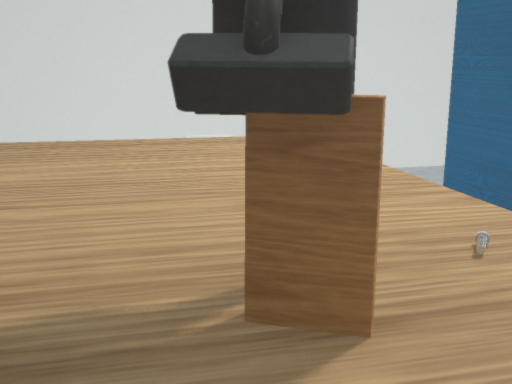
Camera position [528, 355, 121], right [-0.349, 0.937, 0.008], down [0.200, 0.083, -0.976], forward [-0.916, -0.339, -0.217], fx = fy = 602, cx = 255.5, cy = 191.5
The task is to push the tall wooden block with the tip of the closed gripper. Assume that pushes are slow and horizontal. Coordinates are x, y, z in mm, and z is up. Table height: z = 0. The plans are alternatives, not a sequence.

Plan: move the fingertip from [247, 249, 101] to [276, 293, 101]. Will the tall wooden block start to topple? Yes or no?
Yes

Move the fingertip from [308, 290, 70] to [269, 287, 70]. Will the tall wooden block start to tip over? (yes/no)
yes
